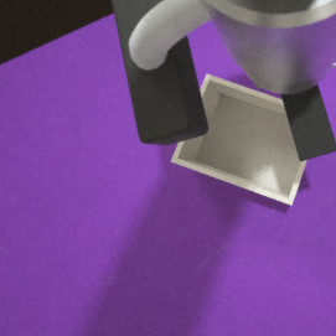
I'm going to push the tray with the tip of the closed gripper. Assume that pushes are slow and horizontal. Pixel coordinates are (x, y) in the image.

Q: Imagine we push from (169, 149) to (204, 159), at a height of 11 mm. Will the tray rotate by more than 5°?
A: Yes.

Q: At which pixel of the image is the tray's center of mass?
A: (252, 140)
